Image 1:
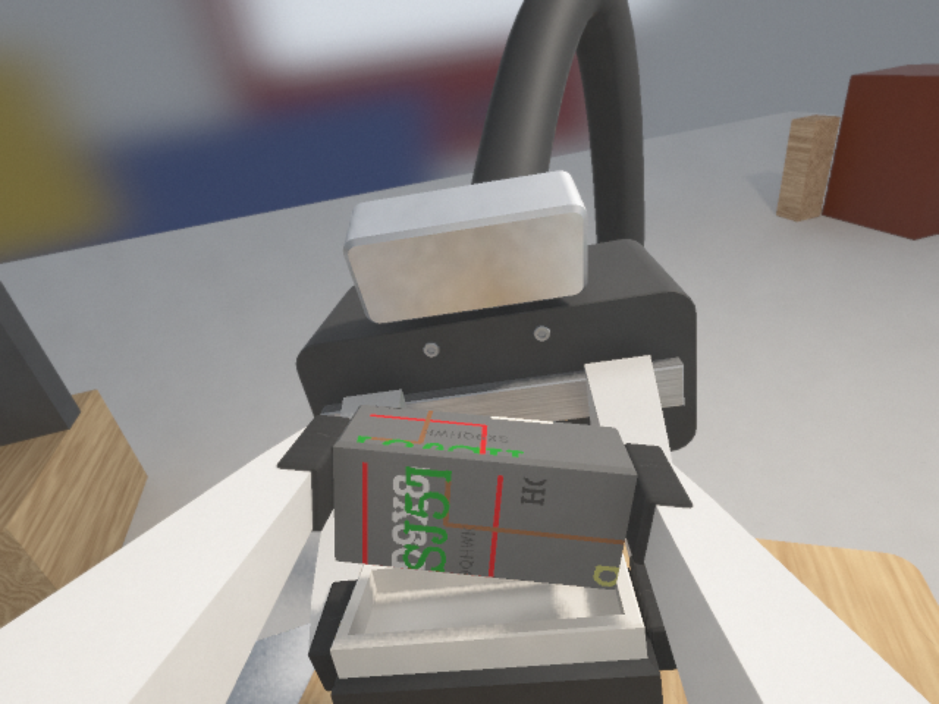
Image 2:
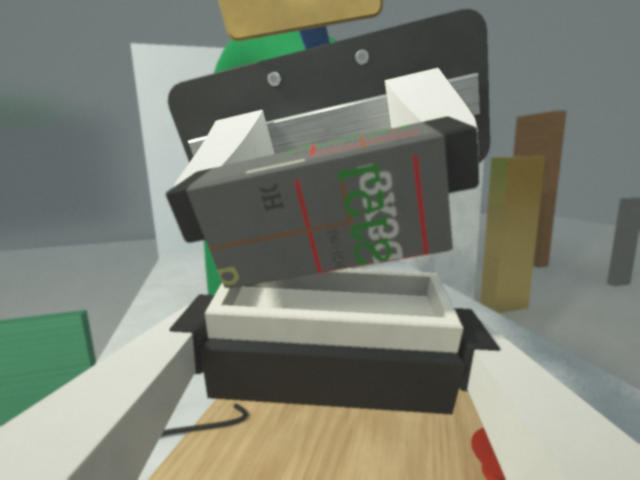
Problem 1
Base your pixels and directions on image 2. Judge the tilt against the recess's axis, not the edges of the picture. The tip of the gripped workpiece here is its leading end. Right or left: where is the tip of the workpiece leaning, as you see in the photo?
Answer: right
